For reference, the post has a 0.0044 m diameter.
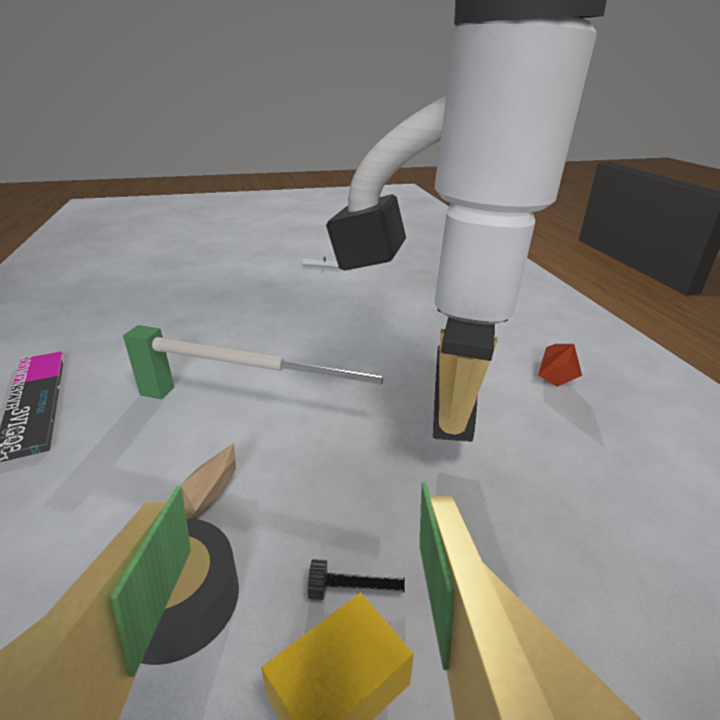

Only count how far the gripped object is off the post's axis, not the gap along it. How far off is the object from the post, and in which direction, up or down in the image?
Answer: 1.2 mm down

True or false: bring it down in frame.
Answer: False

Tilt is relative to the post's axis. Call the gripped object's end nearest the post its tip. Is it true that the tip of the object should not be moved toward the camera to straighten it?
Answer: Yes

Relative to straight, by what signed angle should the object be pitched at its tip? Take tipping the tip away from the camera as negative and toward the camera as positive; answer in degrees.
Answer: -3°

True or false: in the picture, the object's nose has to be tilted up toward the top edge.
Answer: True
